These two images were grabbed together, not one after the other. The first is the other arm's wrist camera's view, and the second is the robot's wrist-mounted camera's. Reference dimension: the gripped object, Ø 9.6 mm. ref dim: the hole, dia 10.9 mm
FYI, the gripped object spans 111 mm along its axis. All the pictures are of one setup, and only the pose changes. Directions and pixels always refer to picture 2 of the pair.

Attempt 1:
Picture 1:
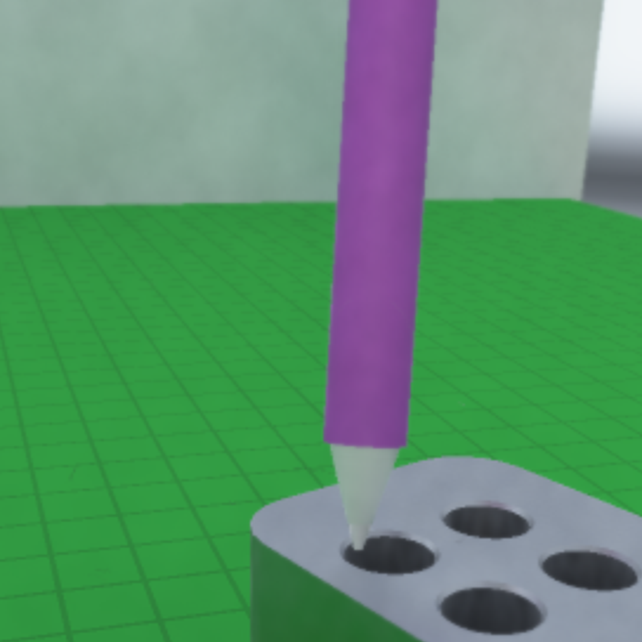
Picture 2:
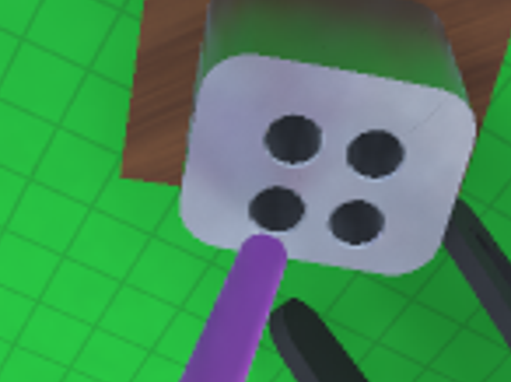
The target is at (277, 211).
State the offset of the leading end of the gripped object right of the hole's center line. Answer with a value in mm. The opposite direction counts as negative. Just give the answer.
-1
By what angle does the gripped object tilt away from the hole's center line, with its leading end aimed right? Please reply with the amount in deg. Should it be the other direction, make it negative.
8
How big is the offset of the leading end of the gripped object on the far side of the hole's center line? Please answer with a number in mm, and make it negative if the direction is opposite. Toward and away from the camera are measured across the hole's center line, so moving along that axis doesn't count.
5

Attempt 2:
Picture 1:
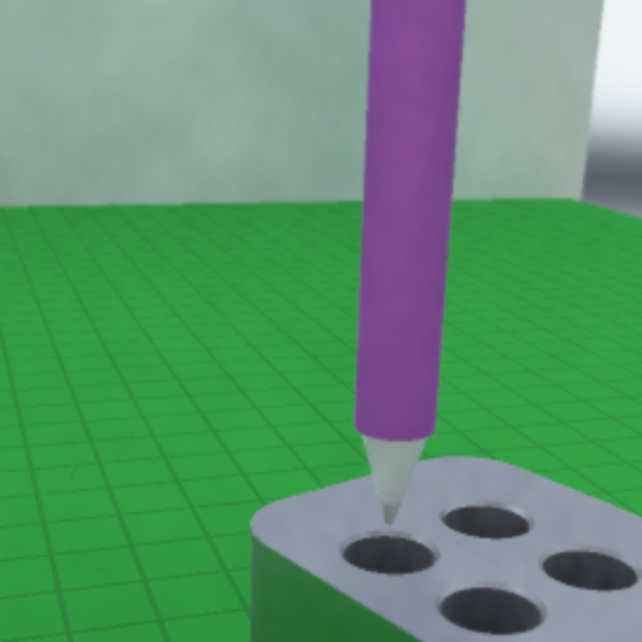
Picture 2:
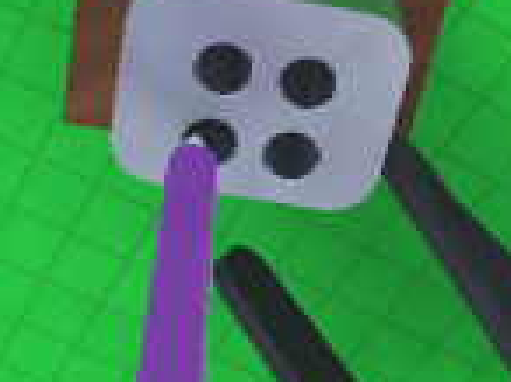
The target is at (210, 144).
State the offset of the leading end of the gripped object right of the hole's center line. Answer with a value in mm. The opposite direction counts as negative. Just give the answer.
-3
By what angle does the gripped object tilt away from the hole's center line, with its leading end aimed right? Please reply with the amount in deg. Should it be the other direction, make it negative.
0
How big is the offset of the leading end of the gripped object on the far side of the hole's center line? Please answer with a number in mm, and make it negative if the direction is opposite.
-3

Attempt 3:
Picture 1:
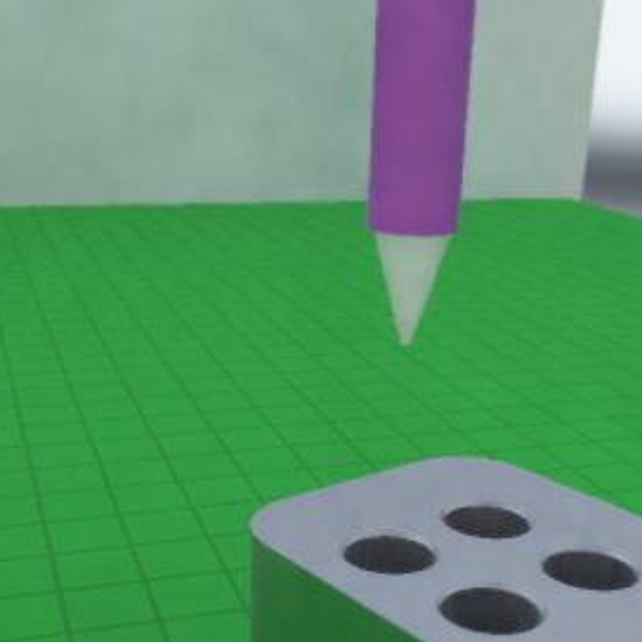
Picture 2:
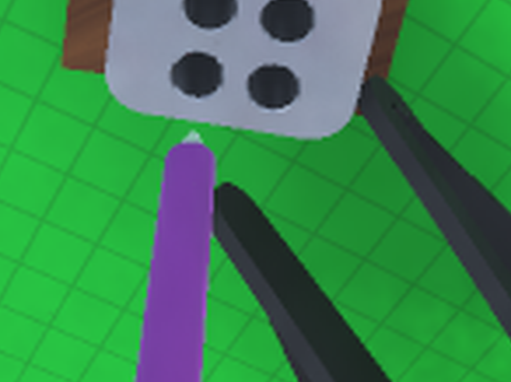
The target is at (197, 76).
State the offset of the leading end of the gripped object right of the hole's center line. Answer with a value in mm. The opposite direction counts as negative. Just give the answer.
0
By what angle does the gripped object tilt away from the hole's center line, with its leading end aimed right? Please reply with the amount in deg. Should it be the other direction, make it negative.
0
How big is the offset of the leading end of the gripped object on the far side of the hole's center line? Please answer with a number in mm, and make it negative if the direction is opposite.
0

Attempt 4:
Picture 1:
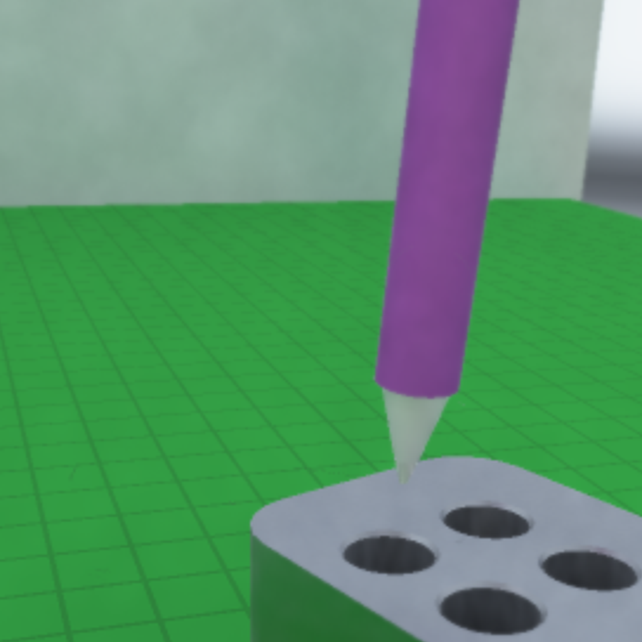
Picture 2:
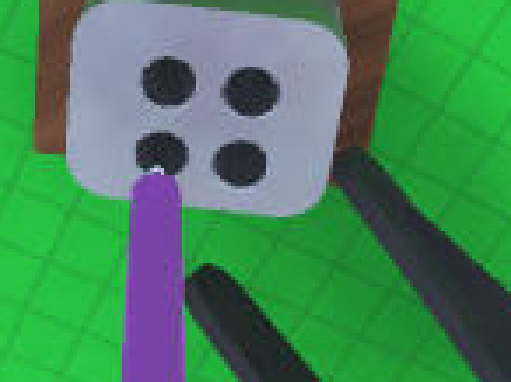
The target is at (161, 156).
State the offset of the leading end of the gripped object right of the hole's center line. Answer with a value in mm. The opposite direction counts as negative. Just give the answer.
-1
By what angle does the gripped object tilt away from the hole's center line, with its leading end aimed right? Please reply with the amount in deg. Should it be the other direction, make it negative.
-4
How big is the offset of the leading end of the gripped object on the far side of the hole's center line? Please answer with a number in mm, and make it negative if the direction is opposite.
-2

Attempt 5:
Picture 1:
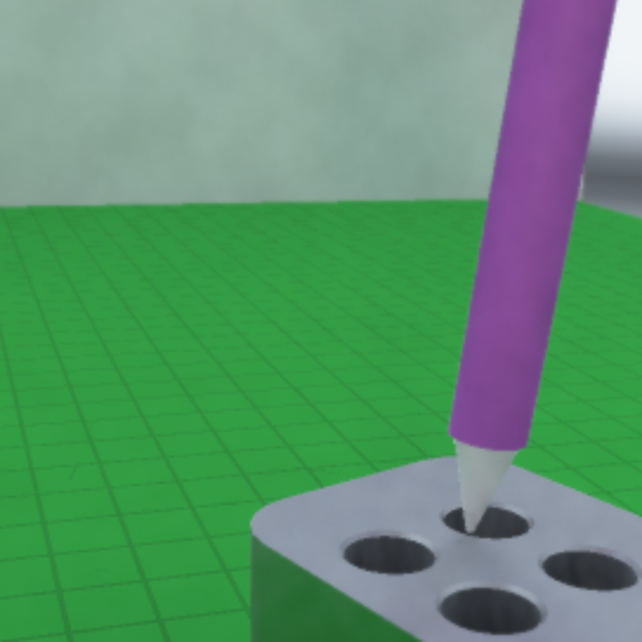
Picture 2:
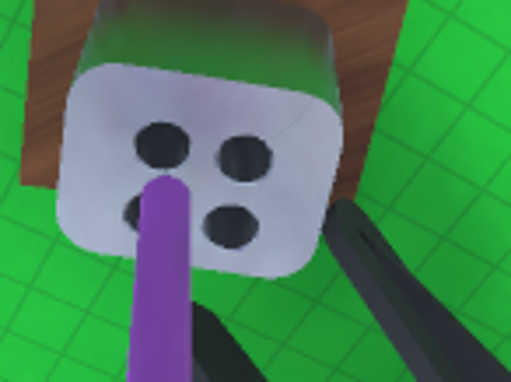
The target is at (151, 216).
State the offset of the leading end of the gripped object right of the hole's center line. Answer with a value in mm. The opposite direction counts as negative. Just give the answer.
2
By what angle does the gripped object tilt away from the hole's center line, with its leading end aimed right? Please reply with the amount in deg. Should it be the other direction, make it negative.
-2
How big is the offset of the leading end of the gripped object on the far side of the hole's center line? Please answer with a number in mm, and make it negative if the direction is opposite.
-12
